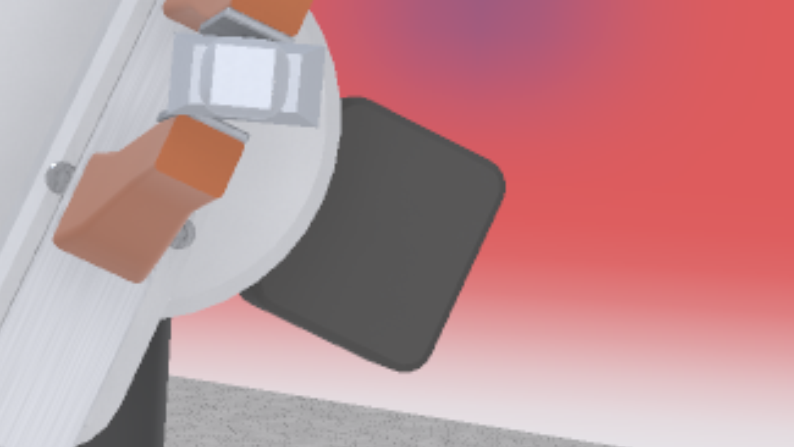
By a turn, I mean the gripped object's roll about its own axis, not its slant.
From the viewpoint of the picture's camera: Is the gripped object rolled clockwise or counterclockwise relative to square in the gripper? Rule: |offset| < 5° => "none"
Counterclockwise

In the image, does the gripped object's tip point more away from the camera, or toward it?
Toward
